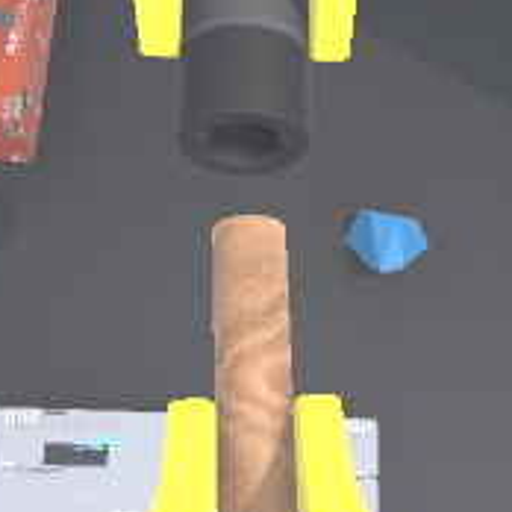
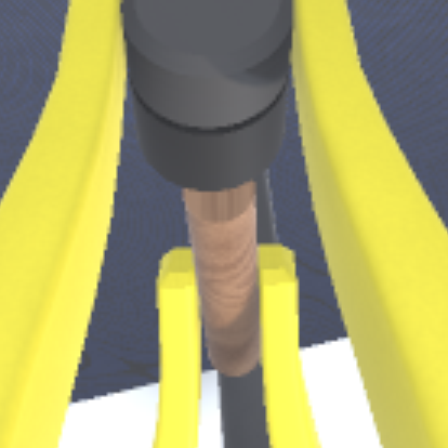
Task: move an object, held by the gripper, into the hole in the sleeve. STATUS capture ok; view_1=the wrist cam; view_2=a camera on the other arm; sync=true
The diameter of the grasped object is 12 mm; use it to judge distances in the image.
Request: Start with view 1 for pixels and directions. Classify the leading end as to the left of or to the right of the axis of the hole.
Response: Right
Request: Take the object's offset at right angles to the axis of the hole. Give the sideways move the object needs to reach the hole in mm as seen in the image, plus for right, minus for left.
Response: -1 mm
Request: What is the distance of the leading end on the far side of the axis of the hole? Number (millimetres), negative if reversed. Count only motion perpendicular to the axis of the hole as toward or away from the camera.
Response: -2
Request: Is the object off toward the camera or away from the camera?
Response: toward the camera
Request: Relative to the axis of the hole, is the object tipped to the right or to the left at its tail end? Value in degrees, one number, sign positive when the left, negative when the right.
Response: -2
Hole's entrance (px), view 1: (243, 145)
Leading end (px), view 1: (248, 229)
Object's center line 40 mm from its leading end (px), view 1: (256, 475)
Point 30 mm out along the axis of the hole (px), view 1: (241, 310)
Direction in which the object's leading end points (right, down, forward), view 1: [-0.04, -0.95, 0.32]
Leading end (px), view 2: (218, 188)
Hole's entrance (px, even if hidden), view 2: (210, 123)
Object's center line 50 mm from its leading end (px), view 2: (230, 307)
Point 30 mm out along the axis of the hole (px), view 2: (212, 213)
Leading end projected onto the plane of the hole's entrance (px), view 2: (218, 136)
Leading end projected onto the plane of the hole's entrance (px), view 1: (249, 139)
